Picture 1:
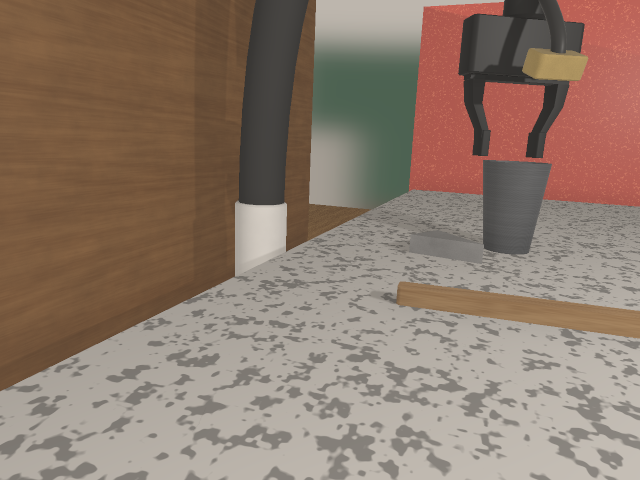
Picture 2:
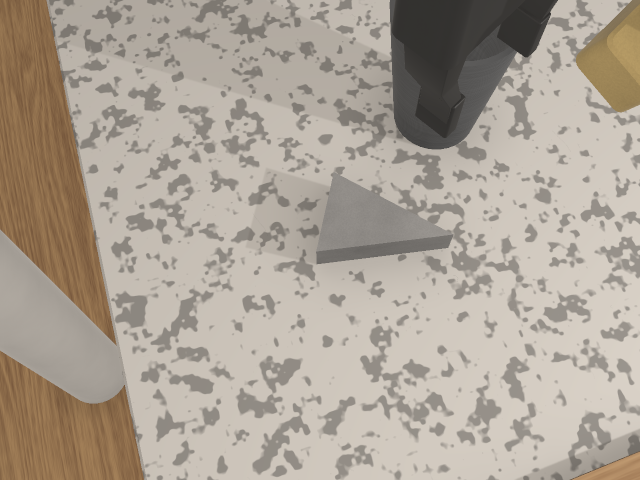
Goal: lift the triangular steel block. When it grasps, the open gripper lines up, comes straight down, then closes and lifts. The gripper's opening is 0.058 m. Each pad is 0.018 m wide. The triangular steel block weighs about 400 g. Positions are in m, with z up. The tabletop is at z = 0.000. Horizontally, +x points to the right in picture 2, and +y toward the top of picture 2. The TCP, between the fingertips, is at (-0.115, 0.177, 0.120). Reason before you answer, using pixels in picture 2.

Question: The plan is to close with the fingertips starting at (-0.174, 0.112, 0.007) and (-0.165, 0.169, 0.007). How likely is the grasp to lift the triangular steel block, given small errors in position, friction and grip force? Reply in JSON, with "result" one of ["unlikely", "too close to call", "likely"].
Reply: Open fingertips: (358, 271) and (369, 190)
Their height above the table: 0.007 m
Way in: clear.
The fingers overlap it by 0.016 m from their tips.
Width at the pads: 0.044 m
Once gripped, the pads press on it about 20° from head-on.
Weight: about 400 g
Center of mass: (366, 225), 0.002 m horizontally from the middle of where it's gripped
The pads can hold that.
Answer: {"result": "likely"}
